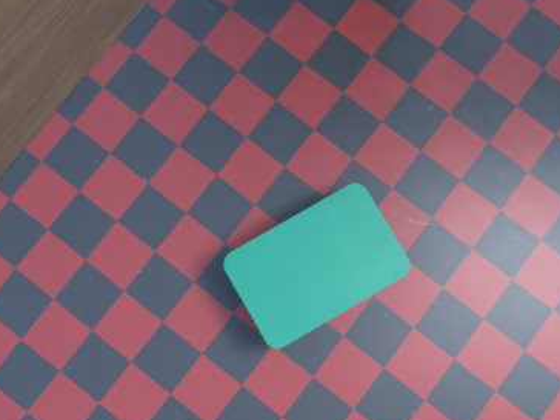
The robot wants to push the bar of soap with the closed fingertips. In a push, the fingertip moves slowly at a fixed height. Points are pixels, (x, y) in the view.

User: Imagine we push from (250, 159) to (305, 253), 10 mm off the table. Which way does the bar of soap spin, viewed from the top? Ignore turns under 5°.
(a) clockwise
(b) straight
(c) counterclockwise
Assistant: b
